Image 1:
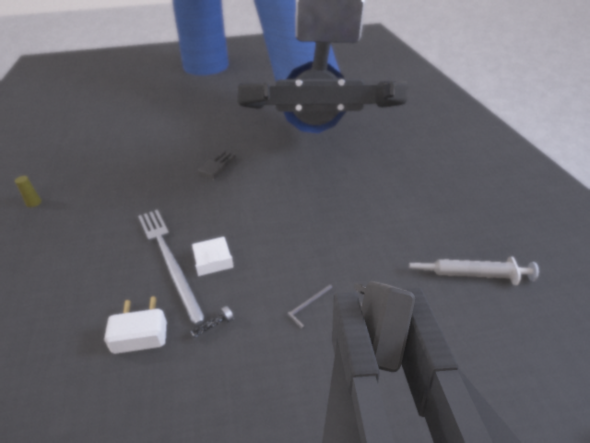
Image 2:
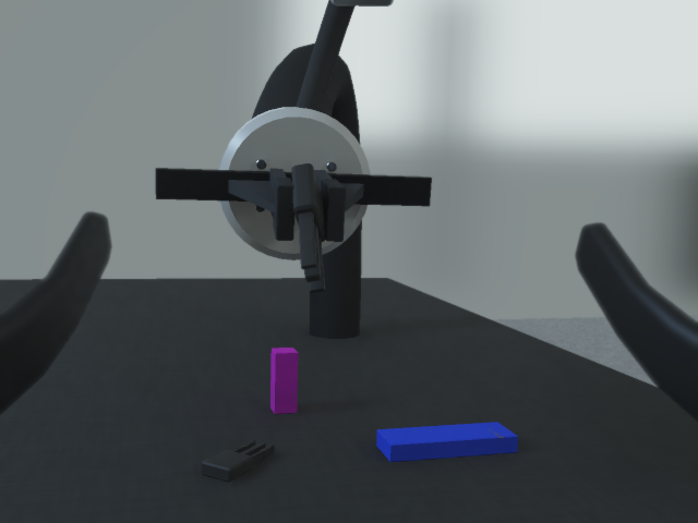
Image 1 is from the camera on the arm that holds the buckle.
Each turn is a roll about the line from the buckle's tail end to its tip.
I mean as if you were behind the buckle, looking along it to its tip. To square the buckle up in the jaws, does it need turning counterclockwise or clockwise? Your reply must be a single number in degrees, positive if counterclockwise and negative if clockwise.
17

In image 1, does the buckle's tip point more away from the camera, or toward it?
away

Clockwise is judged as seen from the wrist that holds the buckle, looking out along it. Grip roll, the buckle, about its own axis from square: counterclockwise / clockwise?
clockwise

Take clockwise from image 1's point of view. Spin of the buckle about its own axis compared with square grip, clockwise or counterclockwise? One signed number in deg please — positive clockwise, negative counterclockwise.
17
